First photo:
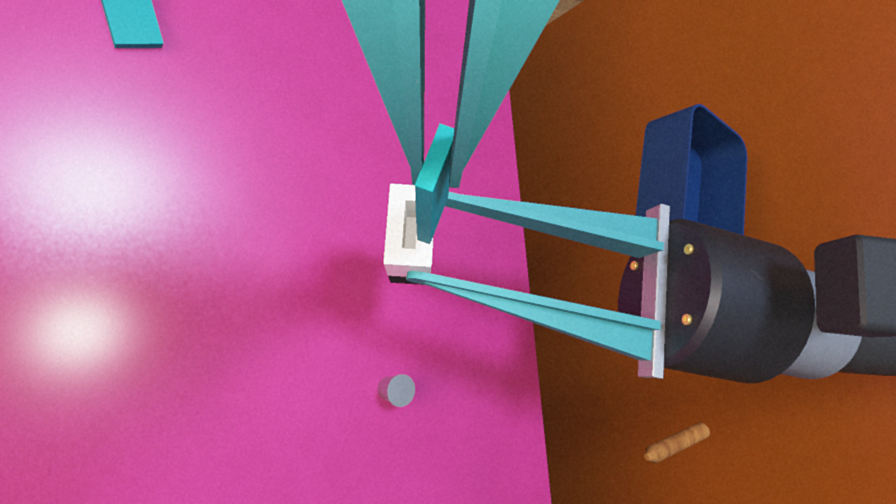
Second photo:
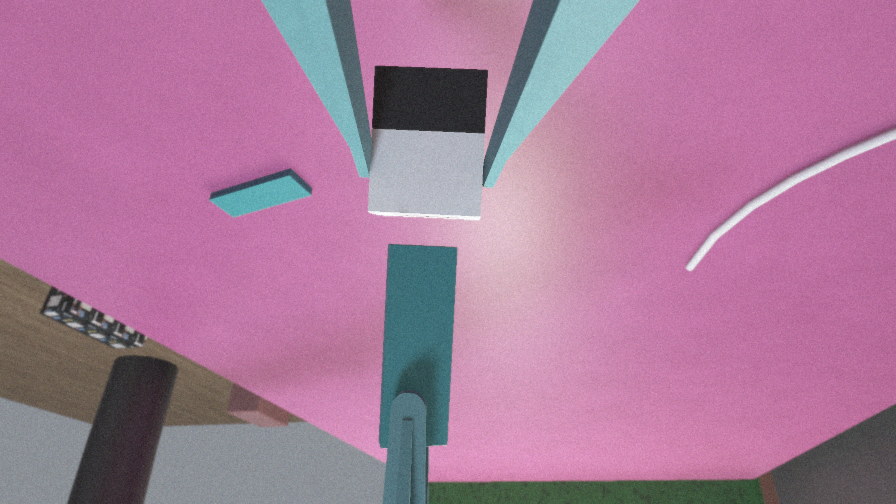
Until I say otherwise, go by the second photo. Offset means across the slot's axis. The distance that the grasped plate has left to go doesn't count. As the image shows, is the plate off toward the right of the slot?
No
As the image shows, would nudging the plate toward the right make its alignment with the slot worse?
No
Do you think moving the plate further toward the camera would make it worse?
Yes
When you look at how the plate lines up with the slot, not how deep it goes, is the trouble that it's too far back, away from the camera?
No
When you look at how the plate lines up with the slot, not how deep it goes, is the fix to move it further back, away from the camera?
Yes
